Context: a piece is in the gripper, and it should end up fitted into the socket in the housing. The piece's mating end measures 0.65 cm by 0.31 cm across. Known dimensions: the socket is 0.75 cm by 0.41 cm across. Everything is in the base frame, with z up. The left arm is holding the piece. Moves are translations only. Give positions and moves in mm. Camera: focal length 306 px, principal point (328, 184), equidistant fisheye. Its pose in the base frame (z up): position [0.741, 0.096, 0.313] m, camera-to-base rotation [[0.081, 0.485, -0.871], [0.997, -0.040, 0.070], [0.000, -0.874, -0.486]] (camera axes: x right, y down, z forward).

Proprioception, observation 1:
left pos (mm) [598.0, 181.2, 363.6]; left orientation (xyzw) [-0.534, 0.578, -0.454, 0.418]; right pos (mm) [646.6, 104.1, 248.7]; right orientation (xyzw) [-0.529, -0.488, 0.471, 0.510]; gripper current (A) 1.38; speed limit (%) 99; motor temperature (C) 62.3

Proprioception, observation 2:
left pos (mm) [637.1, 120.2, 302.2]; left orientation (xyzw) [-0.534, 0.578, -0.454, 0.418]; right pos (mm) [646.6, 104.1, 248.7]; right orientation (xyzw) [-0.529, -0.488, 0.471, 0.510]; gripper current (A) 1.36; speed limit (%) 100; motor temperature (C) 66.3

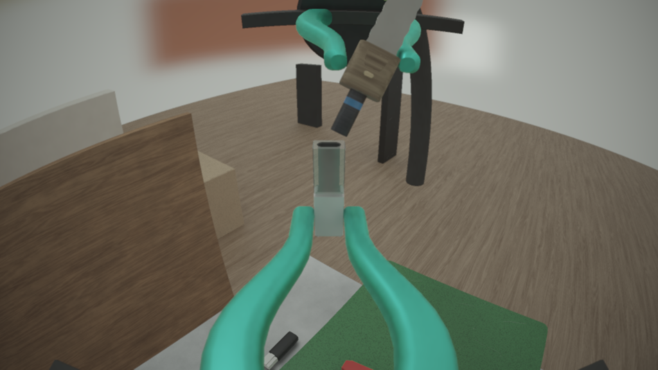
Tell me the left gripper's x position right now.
637.1 mm

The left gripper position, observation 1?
[598.0, 181.2, 363.6]

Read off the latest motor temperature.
66.3 C

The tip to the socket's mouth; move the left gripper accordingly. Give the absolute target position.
[643.5, 116.3, 300.5]
